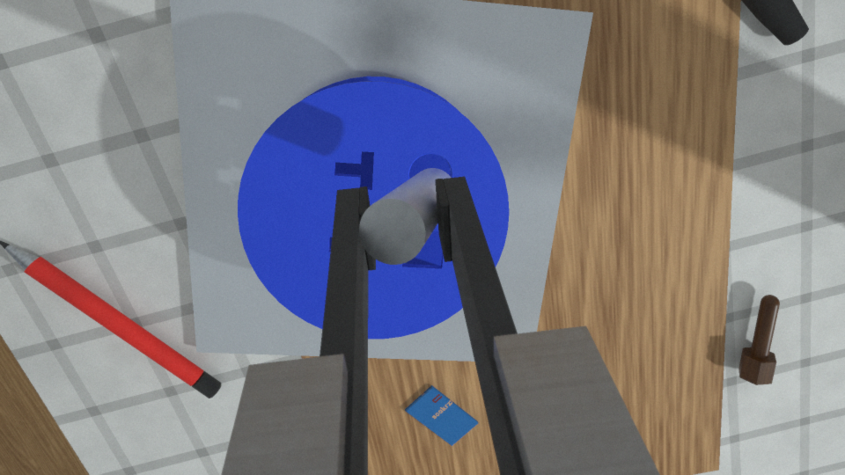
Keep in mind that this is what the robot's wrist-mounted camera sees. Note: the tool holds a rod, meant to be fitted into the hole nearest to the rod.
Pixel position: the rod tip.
[432, 190]
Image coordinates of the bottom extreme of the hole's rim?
[430, 195]
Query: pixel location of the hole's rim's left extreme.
[409, 175]
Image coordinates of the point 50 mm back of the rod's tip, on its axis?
[409, 214]
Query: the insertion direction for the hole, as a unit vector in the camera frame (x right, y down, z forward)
[-0.07, -0.34, 0.94]
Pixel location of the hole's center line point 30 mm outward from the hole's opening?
[436, 193]
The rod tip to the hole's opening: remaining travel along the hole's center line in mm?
Can't tell exactly when looking along the axis: about 21 to 45 mm. A look from the side would settle it.
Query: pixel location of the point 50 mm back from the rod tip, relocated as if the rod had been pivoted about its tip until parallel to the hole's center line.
[446, 233]
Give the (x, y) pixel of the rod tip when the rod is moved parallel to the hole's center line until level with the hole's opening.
[428, 175]
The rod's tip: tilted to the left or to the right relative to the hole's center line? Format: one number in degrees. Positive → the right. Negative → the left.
13.1
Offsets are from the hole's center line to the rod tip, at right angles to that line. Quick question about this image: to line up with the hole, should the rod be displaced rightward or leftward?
It should be displaced rightward.
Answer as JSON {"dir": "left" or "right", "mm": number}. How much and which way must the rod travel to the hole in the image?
{"dir": "right", "mm": 1.0}
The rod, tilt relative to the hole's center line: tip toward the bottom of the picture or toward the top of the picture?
Down
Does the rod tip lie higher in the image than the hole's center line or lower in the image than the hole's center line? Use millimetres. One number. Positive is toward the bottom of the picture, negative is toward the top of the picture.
0.1
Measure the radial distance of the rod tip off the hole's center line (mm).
1.0 mm
